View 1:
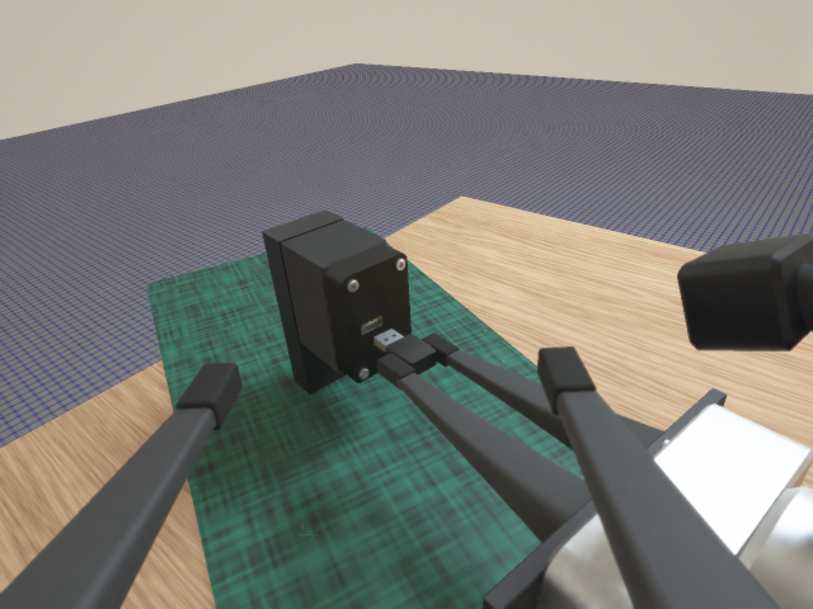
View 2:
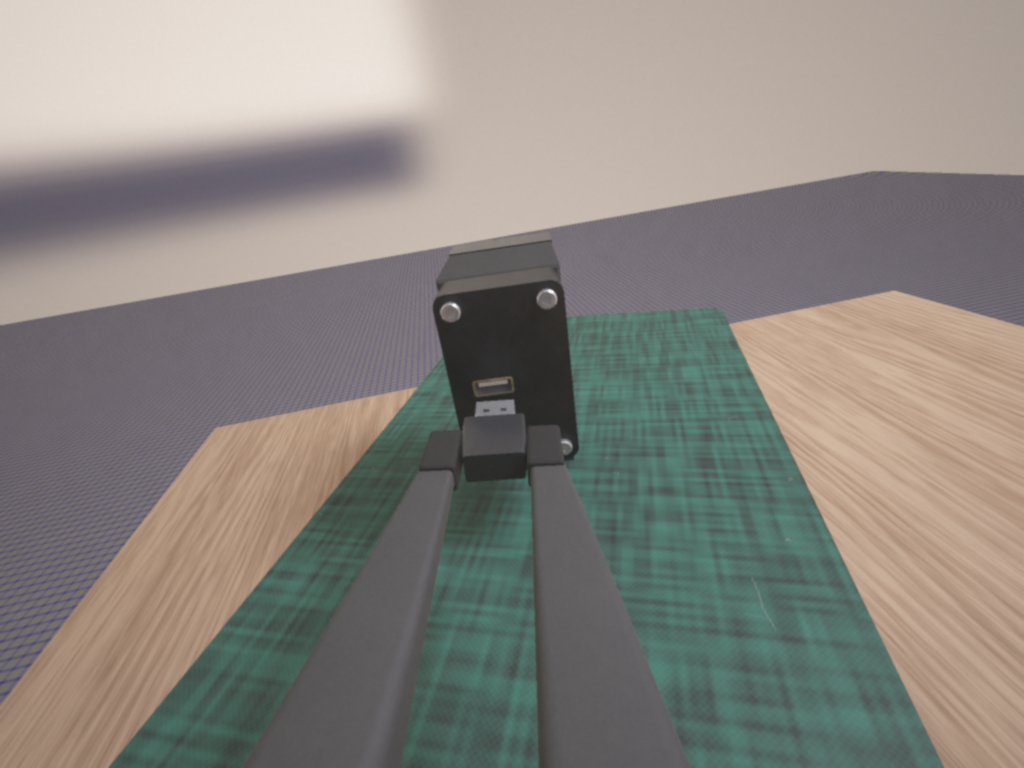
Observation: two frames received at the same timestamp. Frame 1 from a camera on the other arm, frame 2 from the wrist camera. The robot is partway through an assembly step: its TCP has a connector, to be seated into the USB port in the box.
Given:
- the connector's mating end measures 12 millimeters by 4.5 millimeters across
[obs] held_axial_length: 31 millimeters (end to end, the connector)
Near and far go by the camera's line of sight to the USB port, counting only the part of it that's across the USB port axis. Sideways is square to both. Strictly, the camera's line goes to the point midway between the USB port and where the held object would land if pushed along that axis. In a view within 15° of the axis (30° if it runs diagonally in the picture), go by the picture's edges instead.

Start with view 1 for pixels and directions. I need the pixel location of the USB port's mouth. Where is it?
(371, 325)
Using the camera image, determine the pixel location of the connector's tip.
(382, 336)
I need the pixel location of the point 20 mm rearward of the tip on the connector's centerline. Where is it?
(409, 354)
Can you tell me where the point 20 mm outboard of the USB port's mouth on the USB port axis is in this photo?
(396, 341)
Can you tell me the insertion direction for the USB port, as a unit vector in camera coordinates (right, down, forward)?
[-0.65, -0.38, 0.66]
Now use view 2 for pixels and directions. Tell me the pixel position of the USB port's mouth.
(493, 386)
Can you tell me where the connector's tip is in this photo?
(495, 406)
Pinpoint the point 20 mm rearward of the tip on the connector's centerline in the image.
(495, 443)
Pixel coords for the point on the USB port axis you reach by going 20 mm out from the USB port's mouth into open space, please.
(491, 418)
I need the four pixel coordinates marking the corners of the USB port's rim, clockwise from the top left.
(474, 382), (510, 378), (512, 390), (476, 395)
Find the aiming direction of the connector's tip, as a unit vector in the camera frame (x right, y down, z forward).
[-0.03, -0.48, 0.88]
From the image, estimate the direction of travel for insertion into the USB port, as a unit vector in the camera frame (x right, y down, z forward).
[0.00, -0.45, 0.89]
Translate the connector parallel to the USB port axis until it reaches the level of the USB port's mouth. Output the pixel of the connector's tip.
(496, 394)
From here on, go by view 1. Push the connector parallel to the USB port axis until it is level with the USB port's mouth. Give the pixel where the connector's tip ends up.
(372, 329)
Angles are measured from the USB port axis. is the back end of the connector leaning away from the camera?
yes
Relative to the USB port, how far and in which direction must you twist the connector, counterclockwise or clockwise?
Twist it 4° counterclockwise.
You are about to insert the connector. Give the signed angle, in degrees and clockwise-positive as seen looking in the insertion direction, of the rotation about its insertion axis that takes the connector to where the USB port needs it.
-4°
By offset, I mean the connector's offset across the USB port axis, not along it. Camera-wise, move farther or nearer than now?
Nearer
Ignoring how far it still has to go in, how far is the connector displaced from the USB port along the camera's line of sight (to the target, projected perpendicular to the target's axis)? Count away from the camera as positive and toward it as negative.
+2.5 mm
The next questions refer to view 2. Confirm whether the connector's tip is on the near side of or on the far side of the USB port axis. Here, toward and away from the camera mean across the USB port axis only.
Far side
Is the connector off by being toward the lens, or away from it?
Away from the lens, 2.7 mm.
